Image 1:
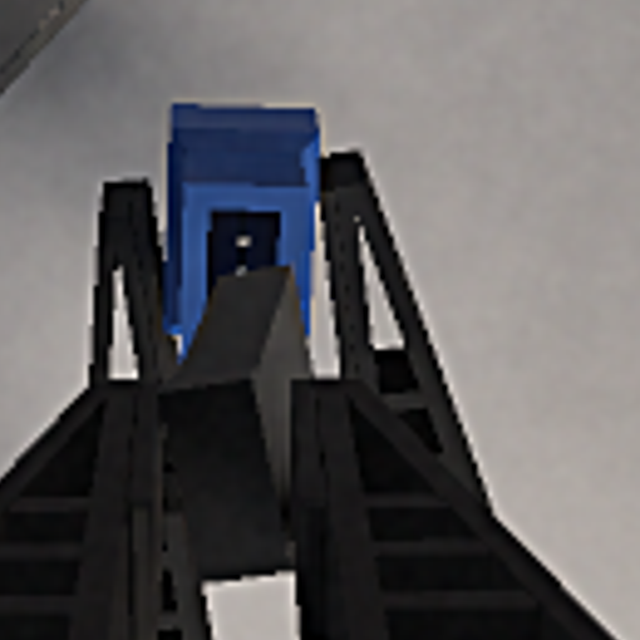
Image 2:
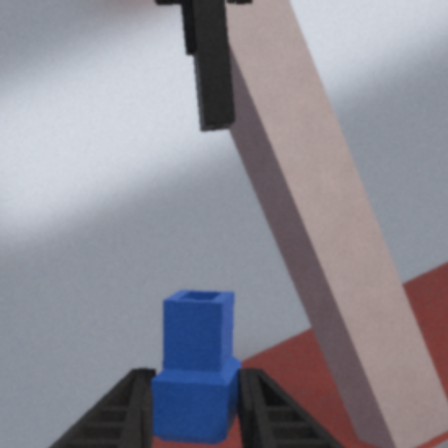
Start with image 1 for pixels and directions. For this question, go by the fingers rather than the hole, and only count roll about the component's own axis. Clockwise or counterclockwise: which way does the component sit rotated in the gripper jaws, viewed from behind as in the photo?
Counterclockwise
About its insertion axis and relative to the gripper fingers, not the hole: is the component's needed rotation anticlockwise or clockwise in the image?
clockwise
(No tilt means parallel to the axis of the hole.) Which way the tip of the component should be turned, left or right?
It should be turned to the left.
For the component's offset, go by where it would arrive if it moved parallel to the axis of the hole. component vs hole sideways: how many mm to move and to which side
1.9 mm, left
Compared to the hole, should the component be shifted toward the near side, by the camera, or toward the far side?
Toward the far side, 3.5 mm.
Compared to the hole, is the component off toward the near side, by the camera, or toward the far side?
Toward the near side, 3.5 mm.
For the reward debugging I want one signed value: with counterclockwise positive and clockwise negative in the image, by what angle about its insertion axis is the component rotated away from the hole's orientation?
14°
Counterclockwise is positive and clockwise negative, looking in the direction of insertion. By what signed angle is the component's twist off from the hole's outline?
+14°
